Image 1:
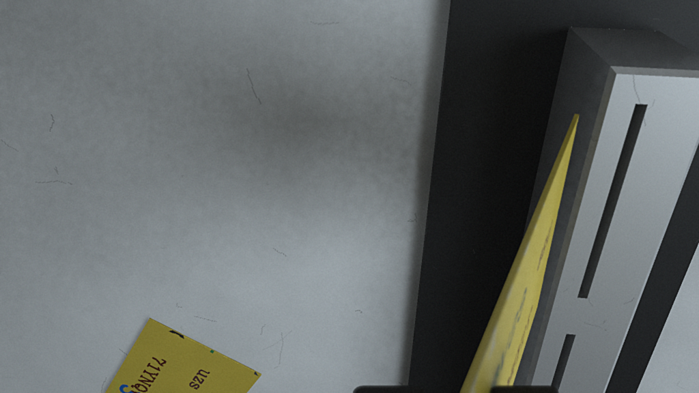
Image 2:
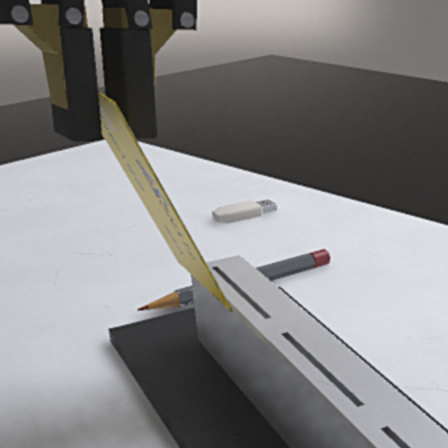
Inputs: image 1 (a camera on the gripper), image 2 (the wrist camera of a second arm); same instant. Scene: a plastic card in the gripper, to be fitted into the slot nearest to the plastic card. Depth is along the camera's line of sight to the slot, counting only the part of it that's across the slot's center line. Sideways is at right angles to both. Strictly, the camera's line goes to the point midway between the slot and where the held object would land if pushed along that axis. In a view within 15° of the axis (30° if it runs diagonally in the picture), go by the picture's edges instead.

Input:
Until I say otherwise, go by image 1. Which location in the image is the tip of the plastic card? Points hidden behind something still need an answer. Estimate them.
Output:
(554, 219)
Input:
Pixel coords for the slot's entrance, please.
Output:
(608, 211)
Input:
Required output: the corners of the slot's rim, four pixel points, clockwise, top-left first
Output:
(635, 103), (647, 104), (587, 298), (577, 297)
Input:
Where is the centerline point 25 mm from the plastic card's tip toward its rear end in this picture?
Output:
(533, 279)
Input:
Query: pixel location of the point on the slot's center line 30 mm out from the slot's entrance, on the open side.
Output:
(655, 289)
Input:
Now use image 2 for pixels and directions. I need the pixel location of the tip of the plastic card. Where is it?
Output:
(203, 285)
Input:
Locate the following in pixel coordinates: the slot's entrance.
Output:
(239, 290)
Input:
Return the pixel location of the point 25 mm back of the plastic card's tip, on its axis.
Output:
(174, 234)
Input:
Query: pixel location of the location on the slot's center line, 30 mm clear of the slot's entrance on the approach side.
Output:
(233, 221)
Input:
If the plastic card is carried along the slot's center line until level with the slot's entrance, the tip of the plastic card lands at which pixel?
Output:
(205, 299)
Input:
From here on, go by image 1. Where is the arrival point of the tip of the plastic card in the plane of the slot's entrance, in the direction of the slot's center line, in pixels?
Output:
(548, 206)
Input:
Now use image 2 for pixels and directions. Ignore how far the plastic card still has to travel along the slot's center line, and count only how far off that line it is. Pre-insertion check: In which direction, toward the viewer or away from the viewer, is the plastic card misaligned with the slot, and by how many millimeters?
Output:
Toward the viewer, 4.8 mm
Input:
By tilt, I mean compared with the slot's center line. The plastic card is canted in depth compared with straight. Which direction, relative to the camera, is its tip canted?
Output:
Away from the camera
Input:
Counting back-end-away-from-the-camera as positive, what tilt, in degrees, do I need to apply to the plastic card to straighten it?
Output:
8 degrees
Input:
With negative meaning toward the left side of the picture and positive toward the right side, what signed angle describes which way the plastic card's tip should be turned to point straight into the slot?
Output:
-20°
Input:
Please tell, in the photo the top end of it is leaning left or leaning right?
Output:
left
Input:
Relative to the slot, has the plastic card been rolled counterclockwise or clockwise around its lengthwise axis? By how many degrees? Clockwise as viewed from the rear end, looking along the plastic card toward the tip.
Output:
2° counterclockwise
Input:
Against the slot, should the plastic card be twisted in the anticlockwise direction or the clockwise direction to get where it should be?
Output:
clockwise
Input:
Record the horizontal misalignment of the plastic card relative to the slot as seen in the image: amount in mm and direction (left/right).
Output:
13.7 mm left
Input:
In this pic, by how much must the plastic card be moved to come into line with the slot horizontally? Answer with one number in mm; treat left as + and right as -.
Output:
-13.7 mm
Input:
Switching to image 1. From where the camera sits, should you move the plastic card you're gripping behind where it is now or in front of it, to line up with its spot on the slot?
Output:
Behind
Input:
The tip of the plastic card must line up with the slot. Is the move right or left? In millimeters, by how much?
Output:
12.0 mm right
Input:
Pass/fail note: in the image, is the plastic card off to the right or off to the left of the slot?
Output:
Off to the left
